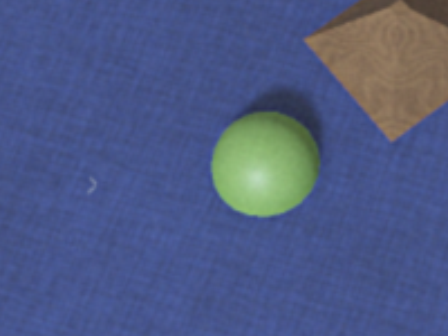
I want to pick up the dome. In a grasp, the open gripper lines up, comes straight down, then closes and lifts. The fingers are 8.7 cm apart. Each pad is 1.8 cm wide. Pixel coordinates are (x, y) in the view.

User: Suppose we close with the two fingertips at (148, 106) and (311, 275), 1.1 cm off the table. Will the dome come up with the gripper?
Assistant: No.
